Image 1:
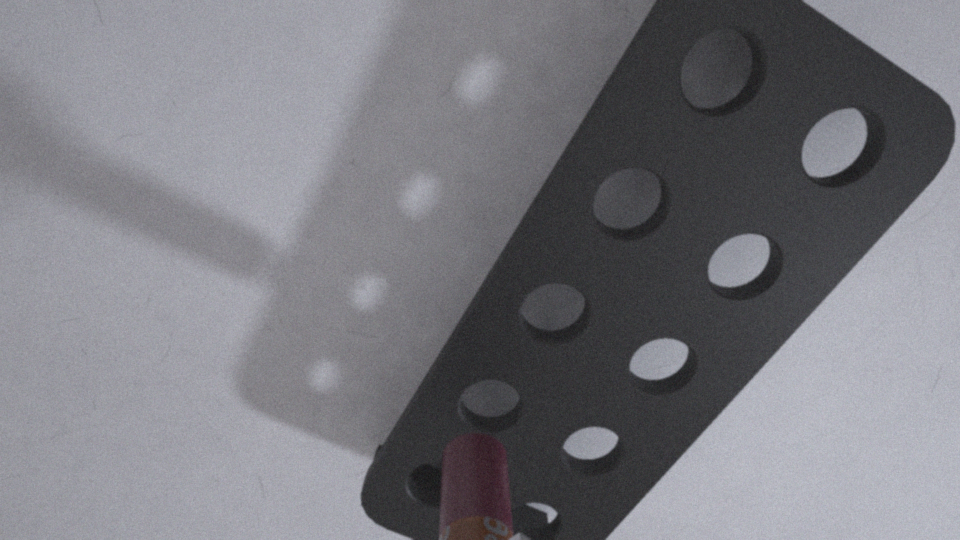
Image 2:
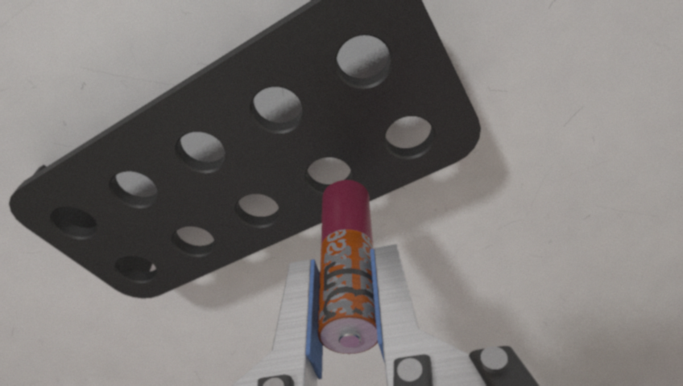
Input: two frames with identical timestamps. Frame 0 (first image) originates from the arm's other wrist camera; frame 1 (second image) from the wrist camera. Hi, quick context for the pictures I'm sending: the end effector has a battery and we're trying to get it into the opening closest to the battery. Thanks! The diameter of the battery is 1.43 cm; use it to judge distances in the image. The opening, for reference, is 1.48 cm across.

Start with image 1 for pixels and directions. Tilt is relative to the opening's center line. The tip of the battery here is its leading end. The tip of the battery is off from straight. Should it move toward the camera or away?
away
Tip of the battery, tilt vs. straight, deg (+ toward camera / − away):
2°
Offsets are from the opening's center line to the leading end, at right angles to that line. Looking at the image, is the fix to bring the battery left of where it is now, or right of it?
The fix is to bring it right.
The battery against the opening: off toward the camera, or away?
away
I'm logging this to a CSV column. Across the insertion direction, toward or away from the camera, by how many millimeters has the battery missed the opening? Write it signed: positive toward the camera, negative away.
-4
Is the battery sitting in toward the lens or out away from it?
out
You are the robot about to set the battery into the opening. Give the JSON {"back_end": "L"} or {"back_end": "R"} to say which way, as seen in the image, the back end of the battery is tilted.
{"back_end": "R"}
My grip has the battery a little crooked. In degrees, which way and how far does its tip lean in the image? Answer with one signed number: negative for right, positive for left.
2°
